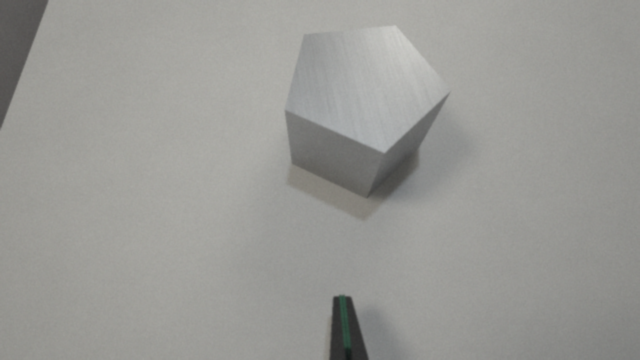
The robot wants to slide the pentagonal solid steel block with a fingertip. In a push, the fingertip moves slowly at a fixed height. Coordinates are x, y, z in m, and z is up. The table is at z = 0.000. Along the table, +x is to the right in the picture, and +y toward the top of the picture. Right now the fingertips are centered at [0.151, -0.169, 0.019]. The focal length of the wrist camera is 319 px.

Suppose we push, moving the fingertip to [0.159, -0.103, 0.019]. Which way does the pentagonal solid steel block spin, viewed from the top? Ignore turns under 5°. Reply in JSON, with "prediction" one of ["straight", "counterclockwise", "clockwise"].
{"prediction": "straight"}

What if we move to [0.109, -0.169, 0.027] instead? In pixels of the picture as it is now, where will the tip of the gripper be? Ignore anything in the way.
[223, 300]

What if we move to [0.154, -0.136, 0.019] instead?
[346, 218]
